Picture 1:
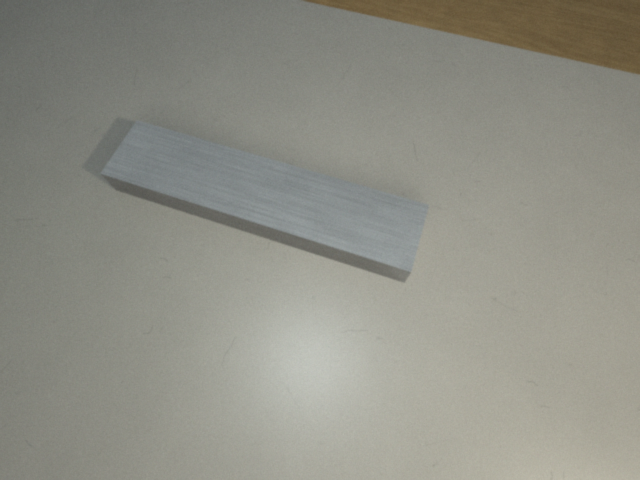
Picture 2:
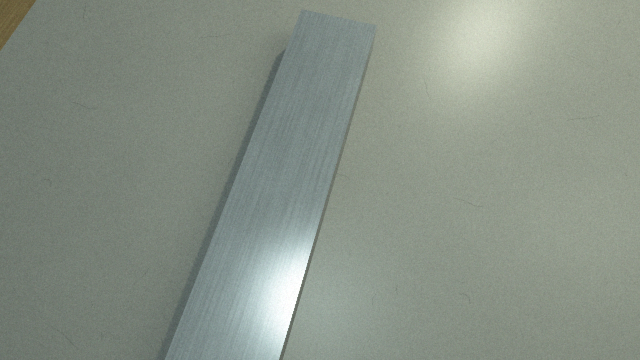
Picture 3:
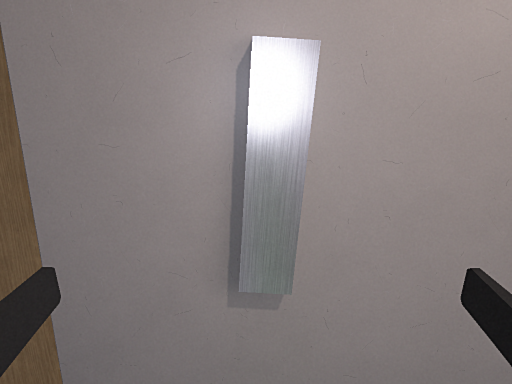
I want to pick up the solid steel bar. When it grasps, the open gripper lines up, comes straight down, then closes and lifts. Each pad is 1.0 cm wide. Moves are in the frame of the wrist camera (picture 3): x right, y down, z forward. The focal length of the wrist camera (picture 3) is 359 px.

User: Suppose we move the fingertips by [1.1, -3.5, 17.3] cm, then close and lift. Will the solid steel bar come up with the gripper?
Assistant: Yes.

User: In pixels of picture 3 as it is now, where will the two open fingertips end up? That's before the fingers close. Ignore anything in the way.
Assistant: [204, 173] and [340, 173]

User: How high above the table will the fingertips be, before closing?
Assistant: 0.6 cm

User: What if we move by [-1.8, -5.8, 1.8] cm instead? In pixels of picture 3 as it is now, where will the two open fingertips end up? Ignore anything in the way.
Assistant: [31, 71] and [368, 70]

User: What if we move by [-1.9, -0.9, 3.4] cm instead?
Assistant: [57, 229] and [348, 230]

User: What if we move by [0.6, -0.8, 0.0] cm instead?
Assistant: [83, 250] and [488, 251]
